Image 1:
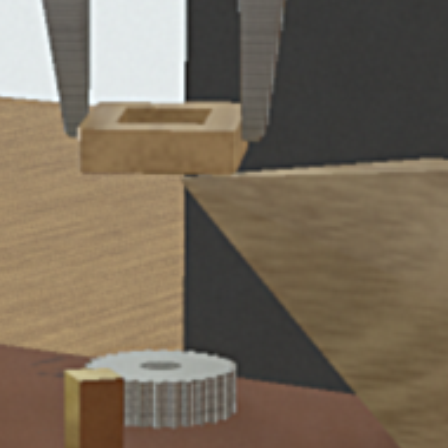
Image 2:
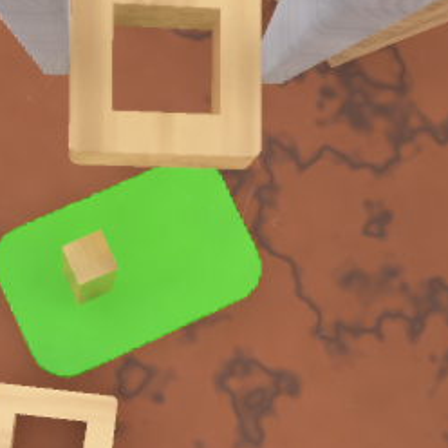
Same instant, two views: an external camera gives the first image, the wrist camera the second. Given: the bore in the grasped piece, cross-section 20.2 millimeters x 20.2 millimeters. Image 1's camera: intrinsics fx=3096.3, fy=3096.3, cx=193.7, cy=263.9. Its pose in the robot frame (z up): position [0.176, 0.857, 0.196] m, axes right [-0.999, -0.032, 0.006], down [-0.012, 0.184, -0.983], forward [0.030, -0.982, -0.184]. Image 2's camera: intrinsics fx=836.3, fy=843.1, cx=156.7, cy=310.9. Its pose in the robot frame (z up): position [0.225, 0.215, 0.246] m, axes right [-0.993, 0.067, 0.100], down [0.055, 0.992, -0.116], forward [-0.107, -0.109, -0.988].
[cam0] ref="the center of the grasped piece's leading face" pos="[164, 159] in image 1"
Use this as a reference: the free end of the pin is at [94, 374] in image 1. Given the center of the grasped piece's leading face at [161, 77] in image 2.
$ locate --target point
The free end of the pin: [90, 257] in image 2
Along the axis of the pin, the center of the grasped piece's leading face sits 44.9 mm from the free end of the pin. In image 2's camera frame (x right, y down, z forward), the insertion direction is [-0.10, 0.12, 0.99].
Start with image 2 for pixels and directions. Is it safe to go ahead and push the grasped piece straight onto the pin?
Not yet. Swing the grasped piece's tail end 2 degrees up in the image, pivoting on its leading end. Roll it 25 degrees counterclockwise, as seen from its tail end. Move the grasped piece 12.8 mm left and 27.7 mm down in the image. Then guide it straight on.
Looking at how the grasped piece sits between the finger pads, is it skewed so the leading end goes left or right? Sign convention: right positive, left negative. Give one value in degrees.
0
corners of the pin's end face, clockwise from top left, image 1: [65, 370], [109, 367], [123, 377], [78, 380]
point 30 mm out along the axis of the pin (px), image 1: [94, 242]
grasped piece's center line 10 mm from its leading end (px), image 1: [164, 116]
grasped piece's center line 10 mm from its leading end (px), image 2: [166, 59]
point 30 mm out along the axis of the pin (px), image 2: [93, 231]
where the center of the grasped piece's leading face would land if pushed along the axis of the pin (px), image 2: [142, 148]
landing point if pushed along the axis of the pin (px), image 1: [164, 349]
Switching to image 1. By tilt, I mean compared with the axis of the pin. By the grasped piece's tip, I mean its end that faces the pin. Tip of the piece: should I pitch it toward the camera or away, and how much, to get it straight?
Toward, 2°
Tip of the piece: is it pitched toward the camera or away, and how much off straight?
Away, 2°
